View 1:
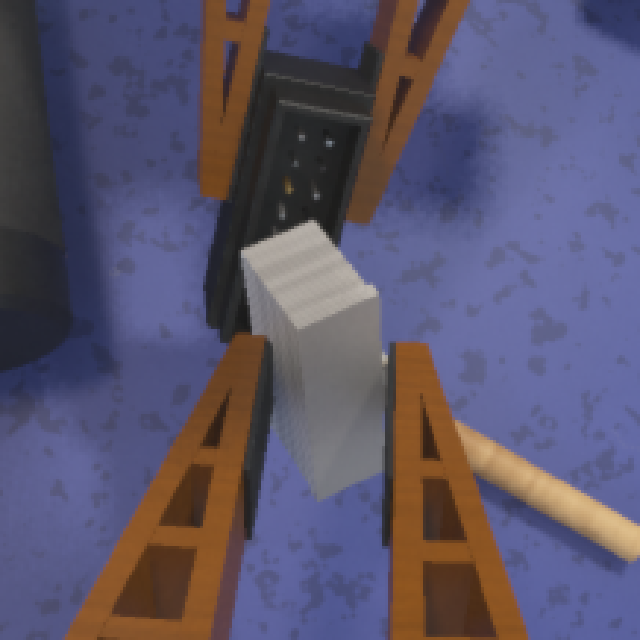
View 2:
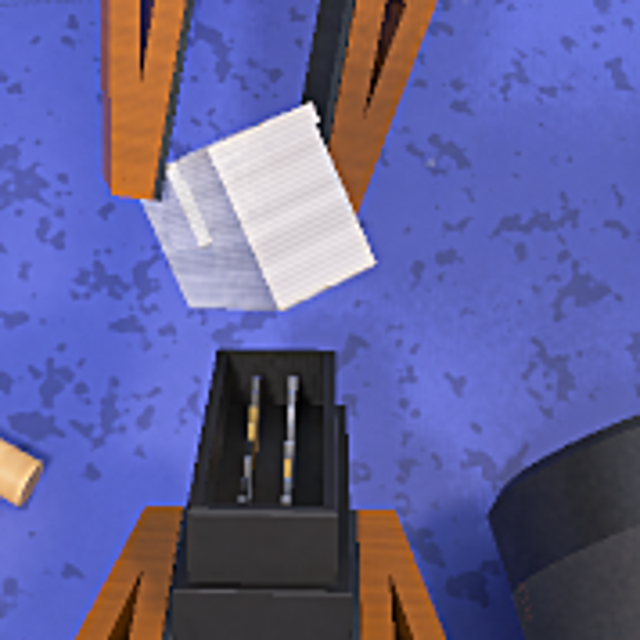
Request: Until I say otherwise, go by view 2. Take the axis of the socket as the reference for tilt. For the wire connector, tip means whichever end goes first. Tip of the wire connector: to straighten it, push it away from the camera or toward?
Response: Away
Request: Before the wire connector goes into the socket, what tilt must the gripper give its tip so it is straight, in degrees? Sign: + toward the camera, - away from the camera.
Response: -13°
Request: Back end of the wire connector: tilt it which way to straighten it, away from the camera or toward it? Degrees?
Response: Toward the camera, 13°
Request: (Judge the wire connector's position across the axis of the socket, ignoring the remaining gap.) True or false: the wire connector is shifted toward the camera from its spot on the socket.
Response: False
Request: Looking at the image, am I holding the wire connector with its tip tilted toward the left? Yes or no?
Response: No
